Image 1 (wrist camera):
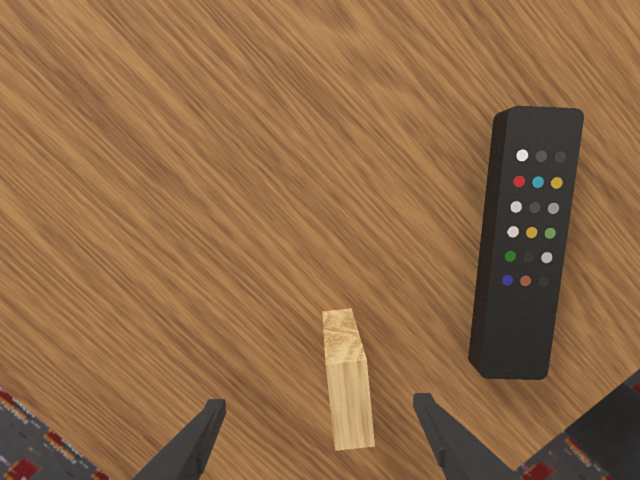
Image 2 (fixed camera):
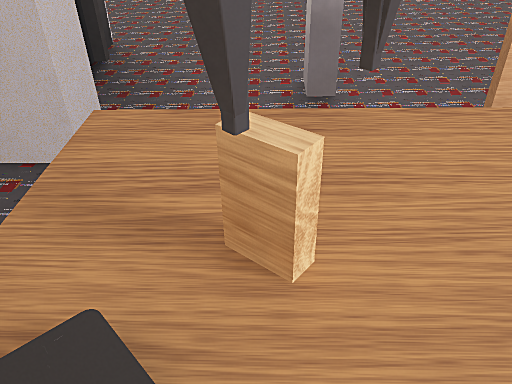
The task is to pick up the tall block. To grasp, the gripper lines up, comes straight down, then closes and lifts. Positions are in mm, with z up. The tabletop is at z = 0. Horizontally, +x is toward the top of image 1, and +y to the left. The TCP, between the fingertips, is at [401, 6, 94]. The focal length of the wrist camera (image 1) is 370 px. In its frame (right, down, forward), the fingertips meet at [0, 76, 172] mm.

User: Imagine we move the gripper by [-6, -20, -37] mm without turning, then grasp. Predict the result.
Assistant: It's held firmly, and lifts cleanly.

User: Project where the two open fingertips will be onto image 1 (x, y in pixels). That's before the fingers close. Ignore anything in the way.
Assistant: [277, 375] and [430, 371]

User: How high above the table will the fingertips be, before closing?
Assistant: 57 mm

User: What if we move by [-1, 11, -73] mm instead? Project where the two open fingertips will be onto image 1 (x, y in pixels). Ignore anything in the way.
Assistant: [235, 342] and [367, 338]

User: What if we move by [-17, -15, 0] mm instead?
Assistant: [259, 438] and [443, 432]

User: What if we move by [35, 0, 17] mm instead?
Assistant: [212, 352] and [427, 346]

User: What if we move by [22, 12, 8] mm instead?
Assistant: [191, 370] and [391, 364]
